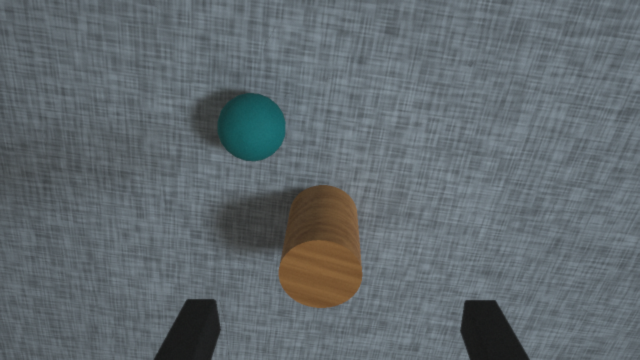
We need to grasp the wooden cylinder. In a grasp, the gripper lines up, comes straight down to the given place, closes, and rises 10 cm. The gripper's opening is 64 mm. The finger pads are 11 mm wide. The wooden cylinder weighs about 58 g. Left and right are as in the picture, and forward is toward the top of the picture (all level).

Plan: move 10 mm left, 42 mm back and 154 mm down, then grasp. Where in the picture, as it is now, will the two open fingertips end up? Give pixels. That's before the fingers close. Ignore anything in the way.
[267, 191] and [371, 191]

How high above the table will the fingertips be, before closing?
9 mm

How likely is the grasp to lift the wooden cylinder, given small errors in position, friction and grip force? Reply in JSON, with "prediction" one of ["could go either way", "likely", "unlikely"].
{"prediction": "unlikely"}
